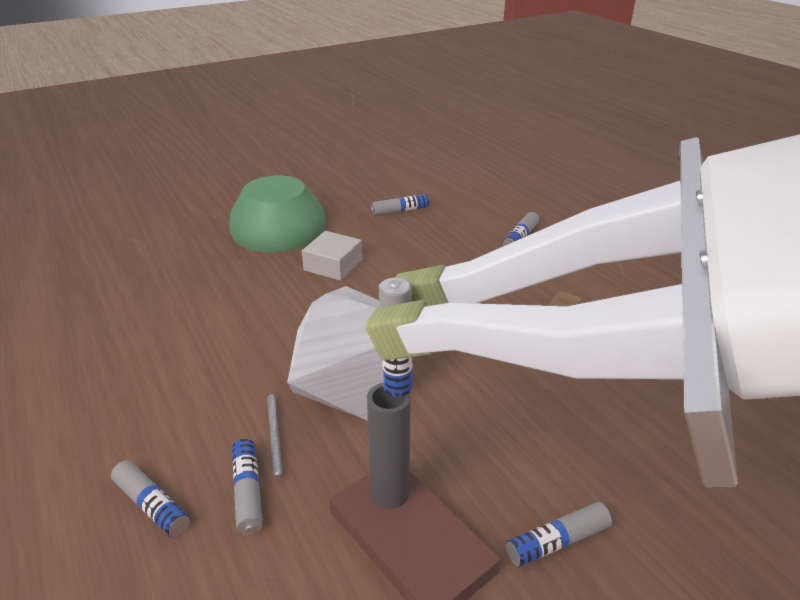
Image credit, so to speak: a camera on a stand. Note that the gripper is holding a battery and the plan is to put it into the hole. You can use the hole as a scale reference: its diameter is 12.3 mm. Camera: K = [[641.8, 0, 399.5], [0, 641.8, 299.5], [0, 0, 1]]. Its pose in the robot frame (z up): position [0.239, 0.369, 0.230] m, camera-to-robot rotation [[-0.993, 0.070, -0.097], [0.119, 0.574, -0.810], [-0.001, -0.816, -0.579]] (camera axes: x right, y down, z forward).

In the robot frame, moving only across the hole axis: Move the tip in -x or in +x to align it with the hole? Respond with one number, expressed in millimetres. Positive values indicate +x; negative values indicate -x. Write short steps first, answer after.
Move right ≈ -3.6 mm, along [-0.99, 0.10, 0.00]
Move away from the camera ≈ 1.5 mm, along [-0.10, -0.99, 0.00]
x: -3.6 × -0.99 + 1.5 × -0.1 = 3.4 mm
=> 3.4

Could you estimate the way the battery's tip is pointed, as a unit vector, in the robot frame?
[-0.02, 0.01, -1.00]

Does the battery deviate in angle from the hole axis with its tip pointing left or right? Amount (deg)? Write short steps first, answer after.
Tip at (398, 387)
30 mm back along its center line: (396, 320)
If it were straight, that would be at (398, 320)
The difference has a component of 2.0 px left
At about 3.0 px/mm, that's 2.0 / 3.0 = 0.7 mm
Its upper end leans asin(0.7 / 30) = 1° that way, so its tip points right
=> Right, 1 deg

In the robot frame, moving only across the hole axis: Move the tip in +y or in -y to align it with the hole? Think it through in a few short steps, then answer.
Move right ≈ -3.6 mm, along [-0.99, 0.10, 0.00]
Move away from the camera ≈ 1.5 mm, along [-0.10, -0.99, 0.00]
y: -3.6 × 0.1 + 1.5 × -0.99 = -1.8 mm
=> -y

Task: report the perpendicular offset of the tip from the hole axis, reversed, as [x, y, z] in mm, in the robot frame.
[3.4, -1.9, 0.0]

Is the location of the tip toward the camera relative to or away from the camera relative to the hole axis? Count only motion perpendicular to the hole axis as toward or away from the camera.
Toward

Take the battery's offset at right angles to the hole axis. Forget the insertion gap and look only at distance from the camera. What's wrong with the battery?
Too close to the camera.

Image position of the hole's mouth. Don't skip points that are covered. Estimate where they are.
(388, 396)

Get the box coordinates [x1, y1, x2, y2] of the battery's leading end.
[384, 377, 412, 396]

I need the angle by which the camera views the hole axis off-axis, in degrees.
46 deg

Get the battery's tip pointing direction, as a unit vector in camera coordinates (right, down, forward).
[0.02, 0.82, 0.57]

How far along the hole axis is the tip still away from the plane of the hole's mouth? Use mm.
6.2 mm

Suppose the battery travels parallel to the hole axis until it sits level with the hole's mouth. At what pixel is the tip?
(398, 399)
